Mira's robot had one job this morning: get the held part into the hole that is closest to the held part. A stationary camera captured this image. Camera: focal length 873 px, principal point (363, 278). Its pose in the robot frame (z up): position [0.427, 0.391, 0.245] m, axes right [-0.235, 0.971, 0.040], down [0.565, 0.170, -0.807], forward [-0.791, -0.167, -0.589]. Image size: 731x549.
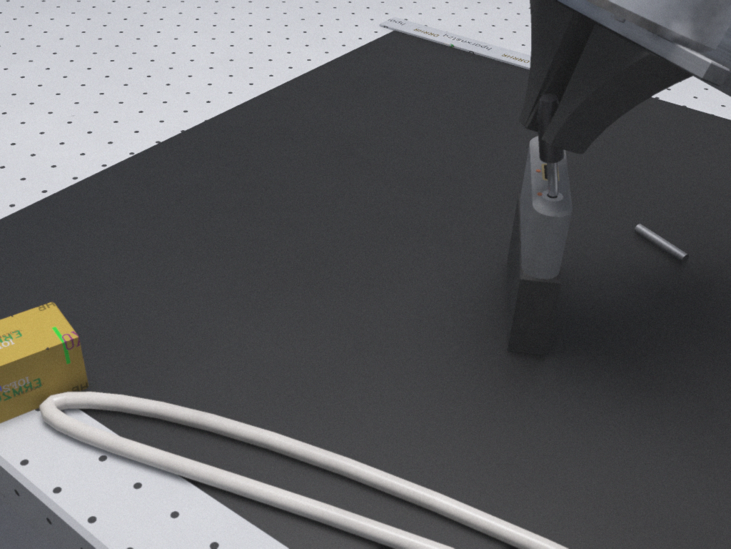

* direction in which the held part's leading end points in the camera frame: [0.18, 0.75, 0.64]
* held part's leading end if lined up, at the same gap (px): (552, 194)

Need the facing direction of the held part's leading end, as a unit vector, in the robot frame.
[-0.13, 0.19, -0.97]

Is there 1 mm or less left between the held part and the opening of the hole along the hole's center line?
yes

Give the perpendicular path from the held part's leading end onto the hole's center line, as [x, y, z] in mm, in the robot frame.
[0.3, -0.5, 0.0]

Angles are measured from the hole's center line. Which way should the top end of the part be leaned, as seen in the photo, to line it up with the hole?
Right

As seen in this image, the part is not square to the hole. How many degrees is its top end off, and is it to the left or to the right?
11 degrees, to the left

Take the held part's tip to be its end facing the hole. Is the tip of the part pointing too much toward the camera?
No

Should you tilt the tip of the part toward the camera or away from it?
toward
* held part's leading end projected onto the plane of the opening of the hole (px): (553, 195)
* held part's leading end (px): (553, 194)
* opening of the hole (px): (552, 195)

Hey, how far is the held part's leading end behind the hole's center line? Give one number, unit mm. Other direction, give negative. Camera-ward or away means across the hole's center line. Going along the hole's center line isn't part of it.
0

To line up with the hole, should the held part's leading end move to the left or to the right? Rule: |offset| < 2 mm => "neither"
neither

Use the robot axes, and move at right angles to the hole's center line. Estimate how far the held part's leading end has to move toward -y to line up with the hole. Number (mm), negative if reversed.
0
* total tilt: 13 degrees
